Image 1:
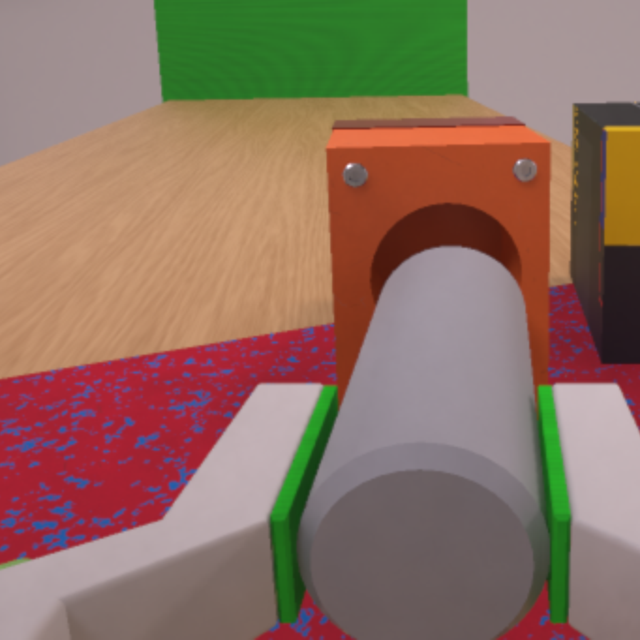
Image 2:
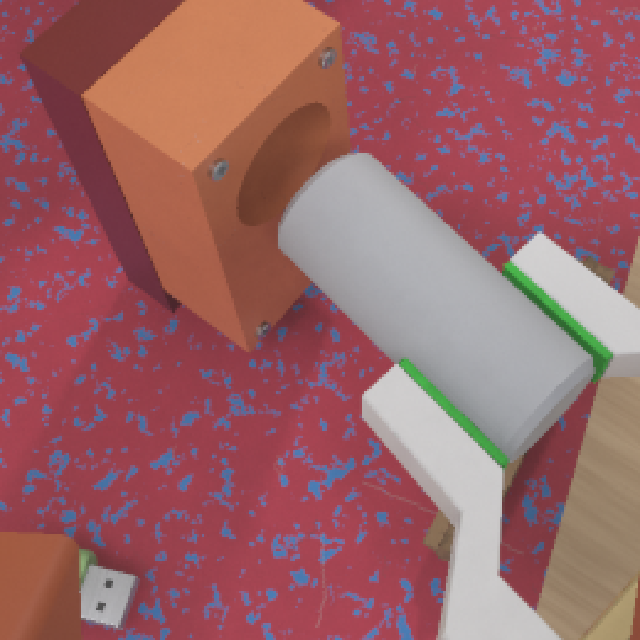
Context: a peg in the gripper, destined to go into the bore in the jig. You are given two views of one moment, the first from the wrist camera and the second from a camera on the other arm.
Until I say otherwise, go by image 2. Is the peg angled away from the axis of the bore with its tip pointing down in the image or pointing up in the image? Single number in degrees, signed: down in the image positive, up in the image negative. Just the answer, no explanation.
-9

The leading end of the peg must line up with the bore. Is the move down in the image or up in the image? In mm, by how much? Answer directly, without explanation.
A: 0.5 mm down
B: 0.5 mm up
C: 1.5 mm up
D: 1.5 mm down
C

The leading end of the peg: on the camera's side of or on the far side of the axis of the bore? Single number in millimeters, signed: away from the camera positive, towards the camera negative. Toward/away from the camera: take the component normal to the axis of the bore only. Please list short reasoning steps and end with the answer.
Image 2: tip at [320, 197], bore at [285, 165]
Image 1: tip at [452, 312], bore at [447, 277]
Let g be the gap along the axis, d the offset away from image 2's camera, and s the offset downward in image 2
s ≈ 1.5 mm
In image 2 it looks 10.4 mm out along the axis: 0.91 g + 0.4 d = 10.4
In image 1 it looks 6.8 mm out along the axis: 0.32 g + 0.94 d + 0.12 s = 6.8
Solving: g = 9.8 mm, d = 3.7 mm
Final answer: 3.7
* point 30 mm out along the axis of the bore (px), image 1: [463, 331]
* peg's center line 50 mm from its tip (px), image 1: [434, 466]
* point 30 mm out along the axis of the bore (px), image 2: [394, 237]
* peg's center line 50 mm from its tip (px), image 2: [485, 354]
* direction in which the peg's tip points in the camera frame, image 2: [-0.70, -0.64, 0.33]
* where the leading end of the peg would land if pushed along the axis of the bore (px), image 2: [287, 175]
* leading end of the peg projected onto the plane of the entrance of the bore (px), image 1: [447, 296]
